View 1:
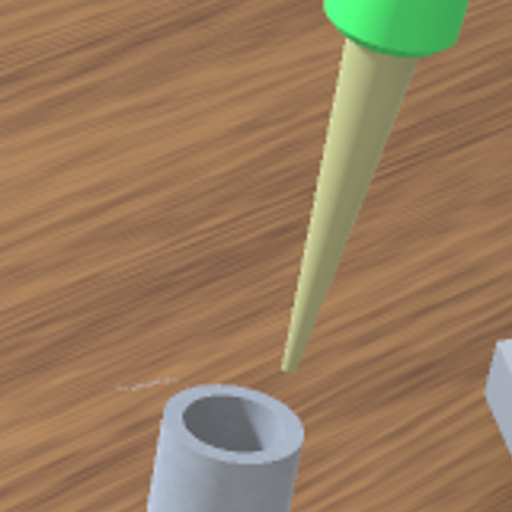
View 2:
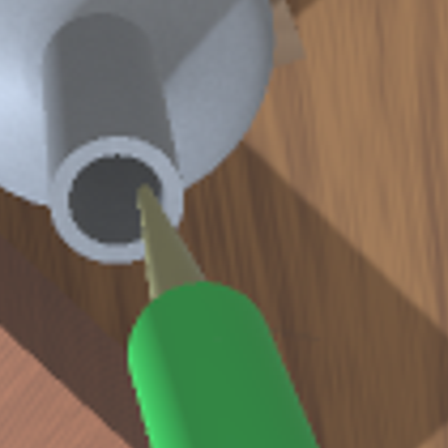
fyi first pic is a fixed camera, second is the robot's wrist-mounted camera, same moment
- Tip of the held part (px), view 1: (289, 369)
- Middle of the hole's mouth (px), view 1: (233, 423)
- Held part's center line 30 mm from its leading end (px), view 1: (386, 35)
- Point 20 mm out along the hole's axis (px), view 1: (273, 206)
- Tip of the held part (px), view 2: (144, 192)
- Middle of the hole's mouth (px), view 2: (116, 200)
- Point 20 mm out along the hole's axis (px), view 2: (130, 306)
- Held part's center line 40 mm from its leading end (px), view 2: (218, 405)
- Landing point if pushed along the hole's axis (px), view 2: (140, 166)
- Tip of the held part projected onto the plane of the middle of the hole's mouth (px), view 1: (277, 426)
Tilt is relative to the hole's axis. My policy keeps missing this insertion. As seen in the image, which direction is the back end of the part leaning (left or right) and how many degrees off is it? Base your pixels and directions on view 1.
Right, 4.5 degrees
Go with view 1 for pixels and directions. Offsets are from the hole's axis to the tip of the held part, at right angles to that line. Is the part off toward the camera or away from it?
away
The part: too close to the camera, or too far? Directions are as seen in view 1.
Too far
